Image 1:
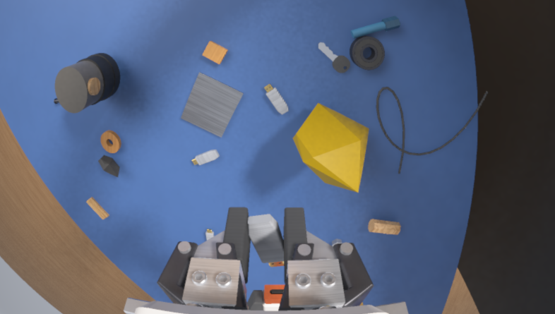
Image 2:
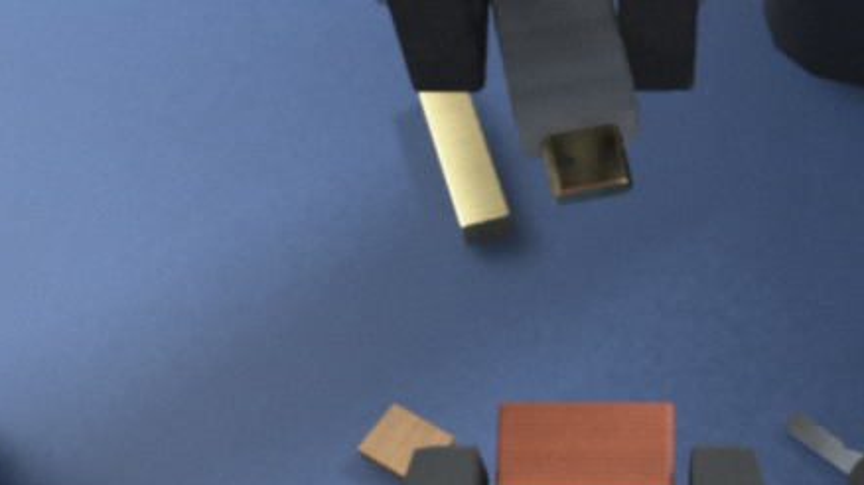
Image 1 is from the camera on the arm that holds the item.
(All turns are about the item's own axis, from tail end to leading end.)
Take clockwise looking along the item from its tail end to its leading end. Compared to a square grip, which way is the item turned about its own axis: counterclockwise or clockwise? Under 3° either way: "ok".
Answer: ok
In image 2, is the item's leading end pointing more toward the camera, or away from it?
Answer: toward
